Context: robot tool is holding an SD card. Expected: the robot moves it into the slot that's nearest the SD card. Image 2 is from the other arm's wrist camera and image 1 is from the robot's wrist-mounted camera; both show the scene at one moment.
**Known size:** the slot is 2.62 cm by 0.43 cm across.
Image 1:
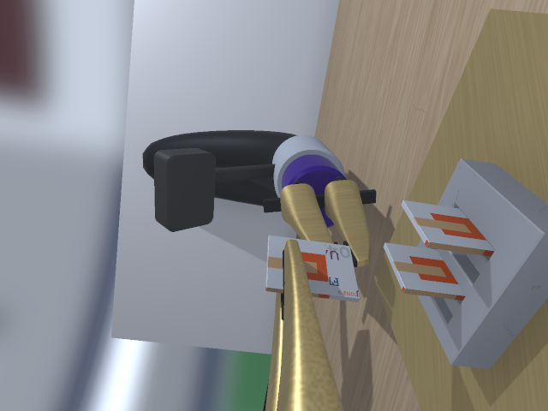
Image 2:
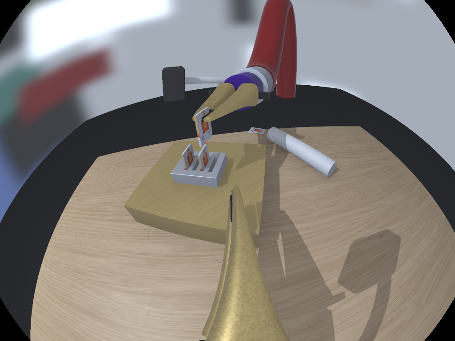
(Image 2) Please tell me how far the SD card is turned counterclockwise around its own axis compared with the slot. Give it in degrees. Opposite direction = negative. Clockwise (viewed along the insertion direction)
-9
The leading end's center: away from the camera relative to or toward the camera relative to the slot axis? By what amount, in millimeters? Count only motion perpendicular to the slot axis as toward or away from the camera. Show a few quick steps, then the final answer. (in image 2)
Image 2: leading end at (206, 140), slot at (213, 163)
Image 1: leading end at (353, 272), slot at (433, 291)
Let g be the gap along the axis, d the offset away from image 2's camera, and s the offset to the right in image 2
s ≈ -3.1 mm
In image 2 it looks 23.9 mm out along the axis: 0.8 g + 0.6 d + 0.01 s = 23.9
In image 1 it looks 26.6 mm out along the axis: 0.86 g - 0.49 d + 0.17 s = 26.6
Solving: g = 30.8 mm, d = -1.2 mm
So: toward, 1.2 mm
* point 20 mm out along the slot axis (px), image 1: (382, 285)
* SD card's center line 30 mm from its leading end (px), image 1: (272, 261)
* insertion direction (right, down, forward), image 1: [0.99, 0.14, 0.10]
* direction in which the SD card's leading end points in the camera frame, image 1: [0.99, 0.14, 0.10]
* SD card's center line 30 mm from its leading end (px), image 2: (202, 112)
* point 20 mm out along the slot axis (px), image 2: (210, 148)
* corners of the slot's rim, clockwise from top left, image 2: (214, 157), (218, 157), (211, 171), (207, 171)
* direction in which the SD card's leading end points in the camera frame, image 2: [0.07, 0.76, 0.64]
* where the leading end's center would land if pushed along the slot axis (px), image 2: (210, 165)
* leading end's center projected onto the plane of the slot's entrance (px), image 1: (434, 282)
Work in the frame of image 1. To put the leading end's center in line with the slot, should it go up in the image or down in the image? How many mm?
down, 3.3 mm
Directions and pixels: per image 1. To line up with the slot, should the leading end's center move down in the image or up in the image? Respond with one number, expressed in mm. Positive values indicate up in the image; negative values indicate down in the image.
-3.3
